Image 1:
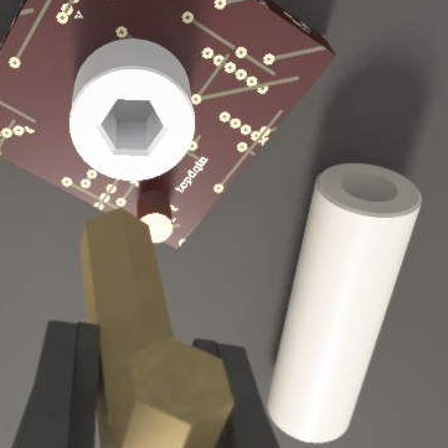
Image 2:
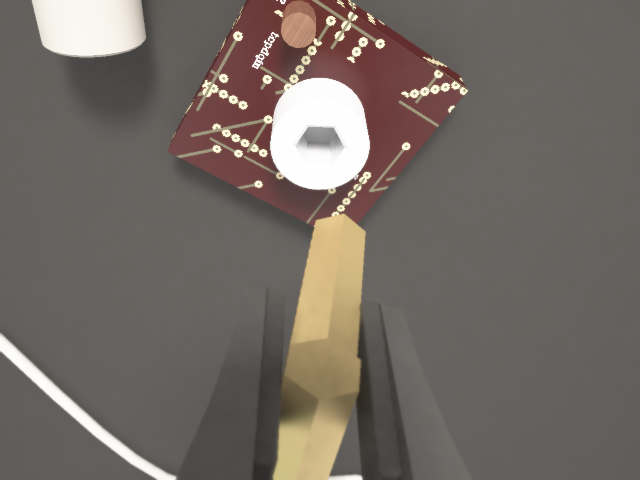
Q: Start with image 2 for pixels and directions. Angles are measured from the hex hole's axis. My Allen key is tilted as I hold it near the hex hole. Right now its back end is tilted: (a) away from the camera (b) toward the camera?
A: b

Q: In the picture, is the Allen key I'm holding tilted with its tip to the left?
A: No

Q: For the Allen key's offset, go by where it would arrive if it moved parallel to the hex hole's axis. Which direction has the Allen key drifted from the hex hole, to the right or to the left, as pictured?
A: It has drifted to the right.

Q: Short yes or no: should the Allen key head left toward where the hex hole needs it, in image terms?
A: Yes

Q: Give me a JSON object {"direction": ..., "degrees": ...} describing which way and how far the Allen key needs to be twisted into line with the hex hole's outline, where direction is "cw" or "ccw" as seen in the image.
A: {"direction": "cw", "degrees": 21}
